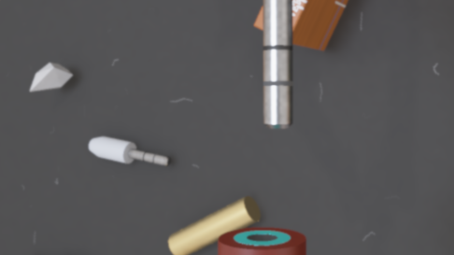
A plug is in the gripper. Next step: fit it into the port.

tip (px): (278, 127)
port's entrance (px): (262, 237)
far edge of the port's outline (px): (262, 233)
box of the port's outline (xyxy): [246, 233, 277, 241]
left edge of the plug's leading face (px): (267, 127)
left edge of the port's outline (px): (246, 237)
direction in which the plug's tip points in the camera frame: [0.00, 1.00, 0.01]
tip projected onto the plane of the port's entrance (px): (278, 238)
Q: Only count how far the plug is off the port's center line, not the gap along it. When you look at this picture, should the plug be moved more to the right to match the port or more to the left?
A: left
